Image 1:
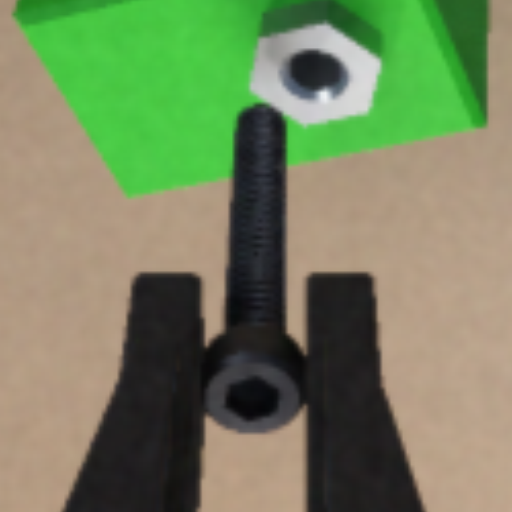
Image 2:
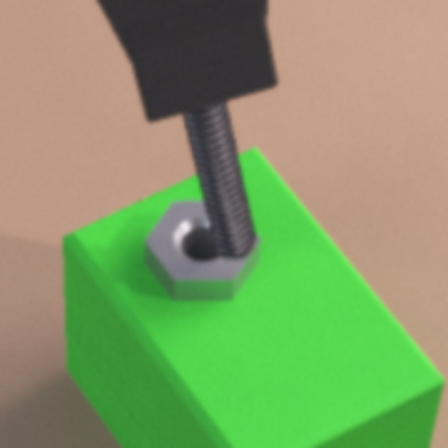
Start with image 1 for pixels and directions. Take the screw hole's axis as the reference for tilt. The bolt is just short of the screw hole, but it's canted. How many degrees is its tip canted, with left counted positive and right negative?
+5°

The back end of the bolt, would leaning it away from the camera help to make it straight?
Yes

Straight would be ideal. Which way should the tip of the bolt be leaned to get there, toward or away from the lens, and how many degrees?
Toward the lens, 12°

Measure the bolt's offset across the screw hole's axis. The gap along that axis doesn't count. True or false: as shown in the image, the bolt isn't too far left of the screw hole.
False

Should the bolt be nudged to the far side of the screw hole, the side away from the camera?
No

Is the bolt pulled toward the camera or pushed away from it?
pushed

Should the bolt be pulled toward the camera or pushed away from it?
pulled
